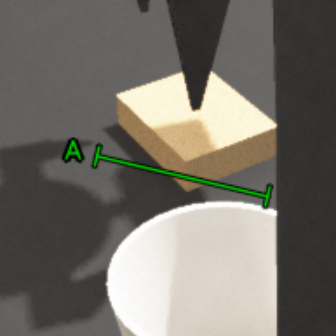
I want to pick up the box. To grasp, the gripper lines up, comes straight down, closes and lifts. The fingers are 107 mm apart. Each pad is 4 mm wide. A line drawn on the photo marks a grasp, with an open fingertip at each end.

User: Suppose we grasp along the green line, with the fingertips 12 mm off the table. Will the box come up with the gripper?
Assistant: No.
